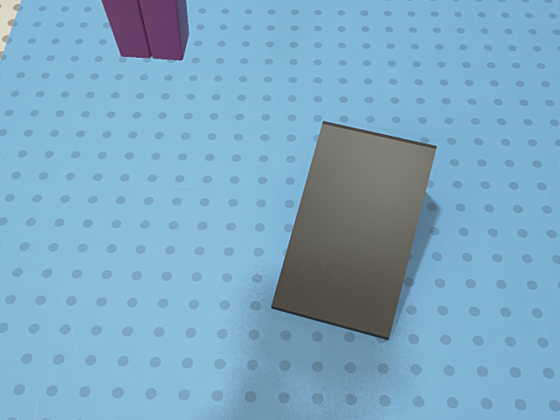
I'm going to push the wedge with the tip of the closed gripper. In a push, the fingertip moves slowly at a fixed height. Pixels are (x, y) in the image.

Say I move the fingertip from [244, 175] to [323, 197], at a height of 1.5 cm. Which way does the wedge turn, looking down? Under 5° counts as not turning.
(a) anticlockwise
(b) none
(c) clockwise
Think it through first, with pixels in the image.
In the image, it goes mostly right.
The center of mass is at [359, 212]. Projected to the push's height, it's at [360, 208].
The push's line passes through the center of mass.
Pushing right, through the center of mass, slides it with almost no turn.
Answer: b
